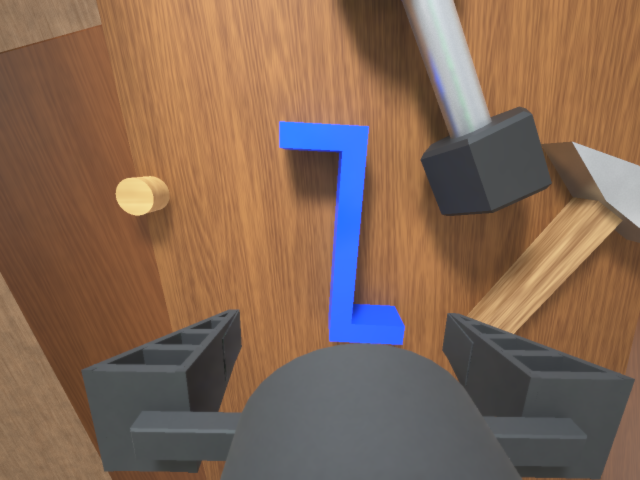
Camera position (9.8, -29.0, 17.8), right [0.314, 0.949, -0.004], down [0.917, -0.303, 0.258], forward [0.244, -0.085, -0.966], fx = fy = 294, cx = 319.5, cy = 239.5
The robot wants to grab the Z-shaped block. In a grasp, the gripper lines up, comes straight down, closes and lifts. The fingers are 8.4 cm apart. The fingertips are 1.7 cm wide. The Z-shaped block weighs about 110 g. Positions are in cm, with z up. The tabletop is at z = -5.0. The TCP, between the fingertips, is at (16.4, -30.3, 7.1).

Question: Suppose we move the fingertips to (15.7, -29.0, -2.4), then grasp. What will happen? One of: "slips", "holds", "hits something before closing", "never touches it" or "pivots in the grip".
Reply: holds

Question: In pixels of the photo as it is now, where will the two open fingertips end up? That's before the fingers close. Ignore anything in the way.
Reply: (288, 242) and (405, 244)
